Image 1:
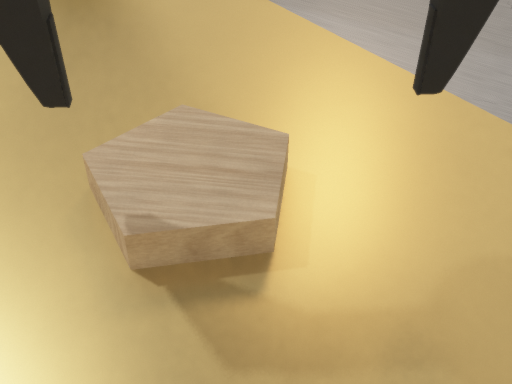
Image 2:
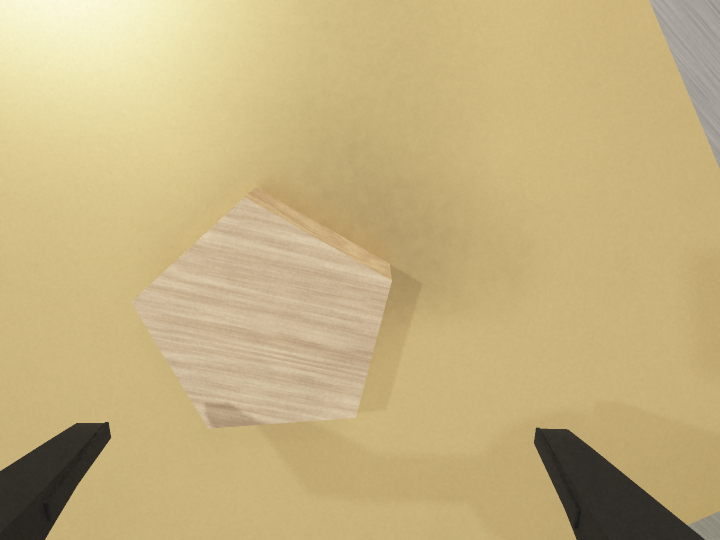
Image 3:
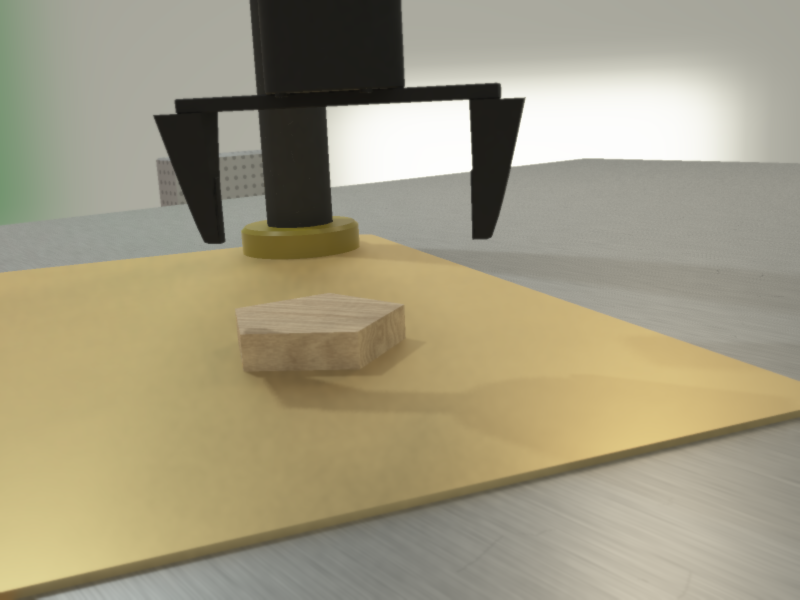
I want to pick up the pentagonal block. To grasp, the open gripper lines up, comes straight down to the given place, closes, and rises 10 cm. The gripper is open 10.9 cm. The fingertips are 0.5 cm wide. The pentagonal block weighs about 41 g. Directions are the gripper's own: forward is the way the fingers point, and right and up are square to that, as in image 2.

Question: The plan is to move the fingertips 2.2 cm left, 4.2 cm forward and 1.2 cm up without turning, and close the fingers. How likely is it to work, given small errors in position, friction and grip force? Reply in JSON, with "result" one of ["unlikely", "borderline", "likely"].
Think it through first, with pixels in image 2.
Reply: Open fingertips: [95, 317] and [431, 321]
Their height above the table: 0.8 cm
Way in: clear.
The fingers overlap it by 0.8 cm from their tips.
Width at the pads: 7.2 cm
Once gripped, the pads press on it about 20° from head-on.
Weight: about 41 g
Center of mass: [270, 319], 0.2 cm horizontally from the middle of where it's gripped
The pads can hold that.
Answer: {"result": "likely"}

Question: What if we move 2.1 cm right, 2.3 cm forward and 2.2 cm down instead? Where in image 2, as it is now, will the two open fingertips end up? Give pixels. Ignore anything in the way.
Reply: [220, 446] and [572, 451]
